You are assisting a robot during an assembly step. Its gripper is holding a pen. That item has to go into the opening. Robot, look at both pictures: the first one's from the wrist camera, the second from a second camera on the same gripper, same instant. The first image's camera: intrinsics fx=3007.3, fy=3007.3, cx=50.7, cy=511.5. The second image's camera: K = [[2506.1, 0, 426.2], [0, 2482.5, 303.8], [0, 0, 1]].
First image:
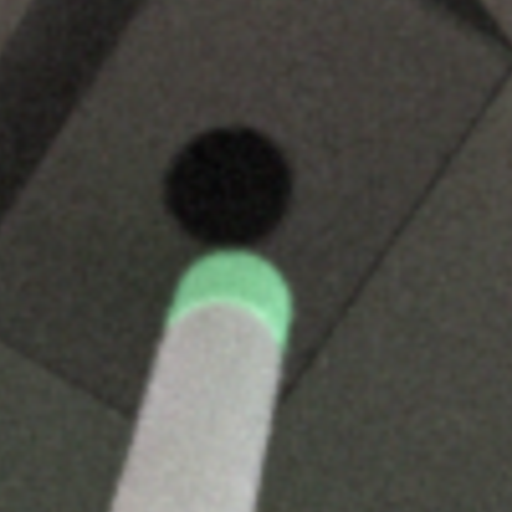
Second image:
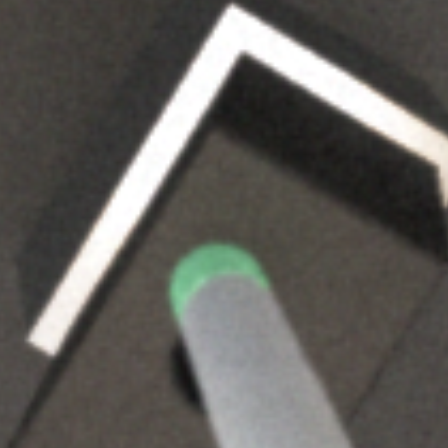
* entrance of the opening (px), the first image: [230, 191]
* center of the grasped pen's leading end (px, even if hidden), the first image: [233, 302]
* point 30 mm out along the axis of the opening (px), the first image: [273, 343]
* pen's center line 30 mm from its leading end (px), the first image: [193, 469]
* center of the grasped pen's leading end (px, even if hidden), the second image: [216, 287]
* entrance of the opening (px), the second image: [223, 366]
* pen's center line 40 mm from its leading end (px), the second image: [275, 426]
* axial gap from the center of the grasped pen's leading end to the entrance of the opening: 1.6 mm
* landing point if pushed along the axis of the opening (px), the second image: [218, 282]
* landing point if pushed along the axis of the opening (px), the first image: [231, 294]

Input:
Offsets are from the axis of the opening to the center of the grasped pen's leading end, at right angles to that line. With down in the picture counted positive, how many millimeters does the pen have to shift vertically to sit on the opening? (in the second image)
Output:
6.9 mm

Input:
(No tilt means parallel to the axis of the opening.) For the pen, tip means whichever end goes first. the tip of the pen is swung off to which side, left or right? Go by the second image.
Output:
left

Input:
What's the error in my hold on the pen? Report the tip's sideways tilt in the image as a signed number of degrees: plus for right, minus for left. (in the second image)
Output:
-8.8°

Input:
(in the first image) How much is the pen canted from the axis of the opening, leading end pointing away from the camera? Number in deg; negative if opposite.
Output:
2.5

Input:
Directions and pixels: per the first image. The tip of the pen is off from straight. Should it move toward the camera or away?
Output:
toward
